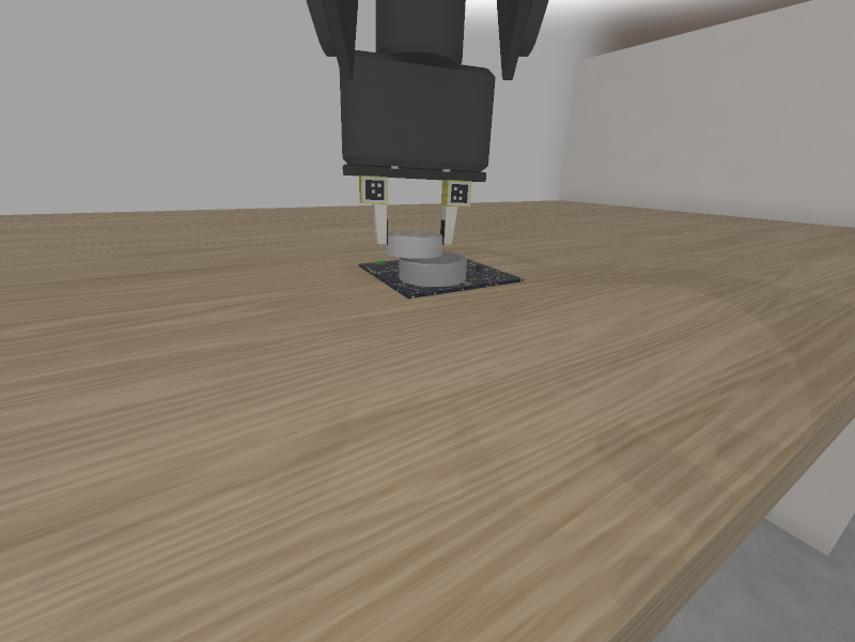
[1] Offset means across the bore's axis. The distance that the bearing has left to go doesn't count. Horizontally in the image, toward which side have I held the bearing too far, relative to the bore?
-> The left.

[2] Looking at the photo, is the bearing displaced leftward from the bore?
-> Yes

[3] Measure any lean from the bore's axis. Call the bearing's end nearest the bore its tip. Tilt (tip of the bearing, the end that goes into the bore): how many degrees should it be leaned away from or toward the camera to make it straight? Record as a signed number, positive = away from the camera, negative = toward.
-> 3°
